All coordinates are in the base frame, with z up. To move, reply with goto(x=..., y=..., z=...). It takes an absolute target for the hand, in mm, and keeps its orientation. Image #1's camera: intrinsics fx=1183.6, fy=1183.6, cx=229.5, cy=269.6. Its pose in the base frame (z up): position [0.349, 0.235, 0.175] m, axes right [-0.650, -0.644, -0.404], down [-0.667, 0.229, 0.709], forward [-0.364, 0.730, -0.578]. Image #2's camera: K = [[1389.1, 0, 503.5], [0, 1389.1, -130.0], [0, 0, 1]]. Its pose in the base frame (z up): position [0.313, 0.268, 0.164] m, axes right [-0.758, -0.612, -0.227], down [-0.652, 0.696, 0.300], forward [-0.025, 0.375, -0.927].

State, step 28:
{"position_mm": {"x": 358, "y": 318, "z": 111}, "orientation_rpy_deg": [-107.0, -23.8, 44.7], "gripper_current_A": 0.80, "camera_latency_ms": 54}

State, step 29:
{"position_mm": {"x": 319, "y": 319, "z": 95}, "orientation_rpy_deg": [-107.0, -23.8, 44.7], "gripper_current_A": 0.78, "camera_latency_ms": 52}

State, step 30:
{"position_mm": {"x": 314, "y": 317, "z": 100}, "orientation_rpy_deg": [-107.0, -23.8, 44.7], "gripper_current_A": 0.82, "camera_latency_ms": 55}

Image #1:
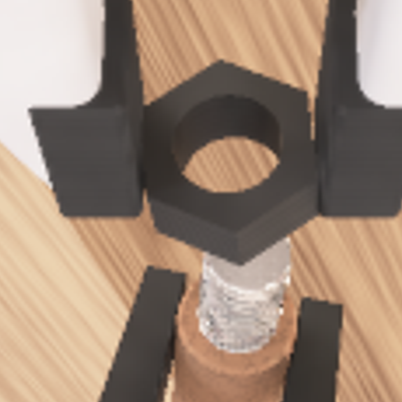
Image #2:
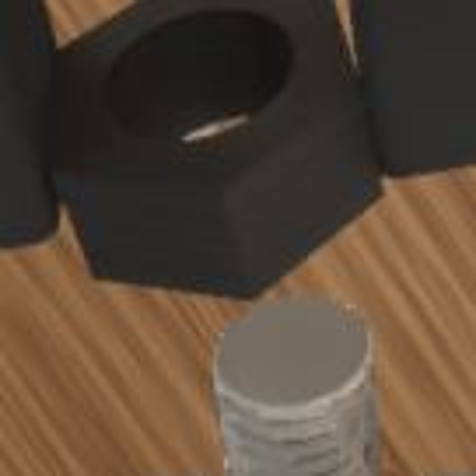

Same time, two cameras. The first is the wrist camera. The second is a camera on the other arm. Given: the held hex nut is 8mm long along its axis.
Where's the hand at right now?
{"x": 314, "y": 317, "z": 100}
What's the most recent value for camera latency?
55 ms
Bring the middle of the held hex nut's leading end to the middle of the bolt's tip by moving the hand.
goto(x=304, y=325, z=98)
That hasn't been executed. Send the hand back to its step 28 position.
goto(x=358, y=318, z=111)
